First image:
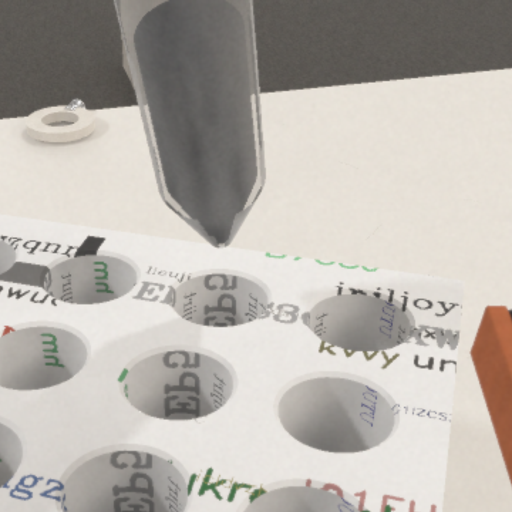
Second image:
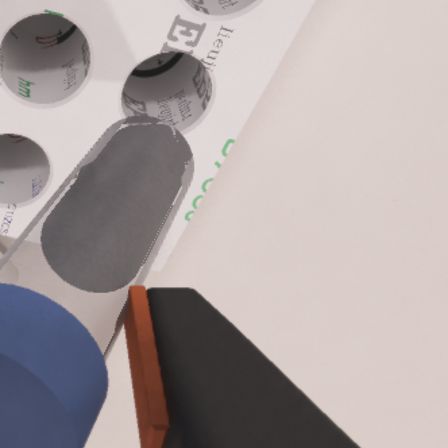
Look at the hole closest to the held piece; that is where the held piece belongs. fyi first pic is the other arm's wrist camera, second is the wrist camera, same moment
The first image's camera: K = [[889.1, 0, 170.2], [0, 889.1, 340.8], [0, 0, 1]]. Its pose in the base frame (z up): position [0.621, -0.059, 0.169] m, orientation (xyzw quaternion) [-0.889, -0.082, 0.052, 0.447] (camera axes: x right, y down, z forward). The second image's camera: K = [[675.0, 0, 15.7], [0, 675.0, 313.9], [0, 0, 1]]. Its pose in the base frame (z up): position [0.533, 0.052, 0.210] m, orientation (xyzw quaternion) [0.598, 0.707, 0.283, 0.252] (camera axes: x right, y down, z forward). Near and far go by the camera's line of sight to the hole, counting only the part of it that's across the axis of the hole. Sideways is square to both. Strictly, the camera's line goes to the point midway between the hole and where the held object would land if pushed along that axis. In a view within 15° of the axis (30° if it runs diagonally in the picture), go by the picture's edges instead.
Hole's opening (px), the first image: [219, 296]
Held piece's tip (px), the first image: [220, 238]
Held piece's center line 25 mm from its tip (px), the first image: [206, 148]
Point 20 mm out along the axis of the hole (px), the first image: [220, 211]
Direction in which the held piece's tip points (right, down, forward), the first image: [0.14, 0.52, 0.84]
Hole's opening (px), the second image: [166, 97]
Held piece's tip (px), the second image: [163, 132]
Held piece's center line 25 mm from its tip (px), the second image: [132, 181]
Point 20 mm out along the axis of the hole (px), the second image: [180, 143]
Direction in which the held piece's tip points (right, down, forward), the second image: [0.39, -0.56, 0.73]
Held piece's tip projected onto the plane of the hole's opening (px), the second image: [154, 97]
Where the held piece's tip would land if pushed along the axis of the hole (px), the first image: [219, 304]
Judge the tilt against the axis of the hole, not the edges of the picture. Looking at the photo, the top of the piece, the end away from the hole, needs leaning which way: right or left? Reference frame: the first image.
right
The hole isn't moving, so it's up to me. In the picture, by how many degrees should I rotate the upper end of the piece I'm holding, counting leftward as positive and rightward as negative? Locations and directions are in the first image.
-6.1°
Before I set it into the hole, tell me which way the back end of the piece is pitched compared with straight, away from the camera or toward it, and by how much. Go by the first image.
Toward the camera by 22.2°
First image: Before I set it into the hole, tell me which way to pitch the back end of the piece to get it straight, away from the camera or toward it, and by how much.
Away from the camera by 22.2°
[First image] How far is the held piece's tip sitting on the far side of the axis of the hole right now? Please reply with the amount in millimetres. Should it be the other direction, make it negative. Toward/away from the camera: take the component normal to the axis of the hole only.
-2.8
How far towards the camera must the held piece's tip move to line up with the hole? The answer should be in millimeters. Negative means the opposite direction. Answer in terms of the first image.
-2.8
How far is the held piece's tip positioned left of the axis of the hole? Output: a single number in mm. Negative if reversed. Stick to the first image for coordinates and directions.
-0.1
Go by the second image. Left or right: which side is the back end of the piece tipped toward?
Left
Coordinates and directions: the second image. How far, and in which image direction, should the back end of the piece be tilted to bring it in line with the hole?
17.5° to the right
